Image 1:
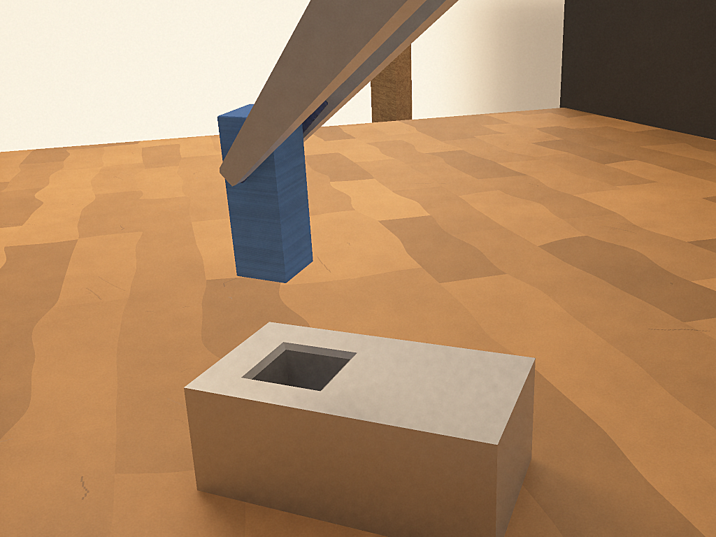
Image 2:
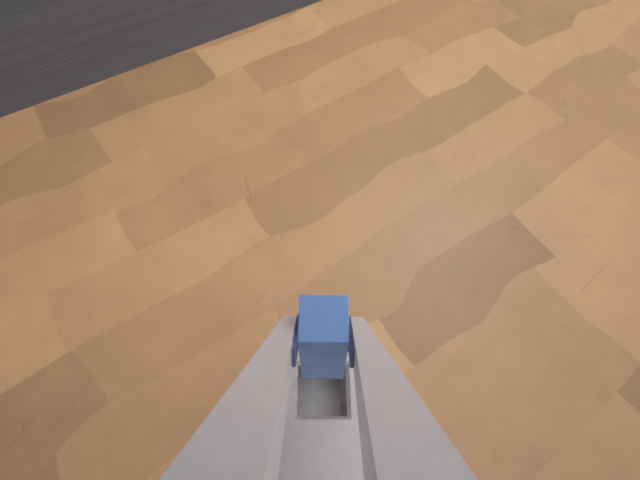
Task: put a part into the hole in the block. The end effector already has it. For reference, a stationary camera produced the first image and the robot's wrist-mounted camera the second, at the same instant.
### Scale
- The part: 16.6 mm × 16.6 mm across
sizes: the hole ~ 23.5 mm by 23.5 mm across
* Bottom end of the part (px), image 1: (275, 269)
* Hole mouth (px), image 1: (300, 364)
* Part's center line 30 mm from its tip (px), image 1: (265, 172)
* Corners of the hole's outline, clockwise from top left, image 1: (249, 375), (285, 344), (350, 354), (318, 387)
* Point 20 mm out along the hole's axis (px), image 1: (296, 305)
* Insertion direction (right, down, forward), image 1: [0.04, 0.95, 0.32]
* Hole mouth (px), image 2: (322, 389)
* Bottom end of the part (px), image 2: (322, 358)
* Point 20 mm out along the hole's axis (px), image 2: (325, 378)
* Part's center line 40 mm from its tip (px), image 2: (323, 325)
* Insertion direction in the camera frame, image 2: [-0.08, 0.53, 0.84]
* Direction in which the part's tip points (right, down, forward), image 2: [0.00, 0.51, 0.86]
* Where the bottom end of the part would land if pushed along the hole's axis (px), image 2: (317, 378)
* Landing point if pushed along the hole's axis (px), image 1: (283, 365)

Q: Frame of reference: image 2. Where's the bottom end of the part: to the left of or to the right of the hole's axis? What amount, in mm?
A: Left, 2 mm

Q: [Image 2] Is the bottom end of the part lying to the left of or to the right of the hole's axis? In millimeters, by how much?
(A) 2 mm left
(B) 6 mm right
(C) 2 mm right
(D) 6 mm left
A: A

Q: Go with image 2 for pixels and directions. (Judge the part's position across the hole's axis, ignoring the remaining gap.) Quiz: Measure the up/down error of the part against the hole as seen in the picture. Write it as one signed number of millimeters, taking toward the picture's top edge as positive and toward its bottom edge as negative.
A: +5 mm

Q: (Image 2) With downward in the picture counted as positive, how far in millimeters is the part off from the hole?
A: -5 mm

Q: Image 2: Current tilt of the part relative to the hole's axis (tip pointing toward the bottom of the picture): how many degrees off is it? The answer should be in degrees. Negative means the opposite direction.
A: -1
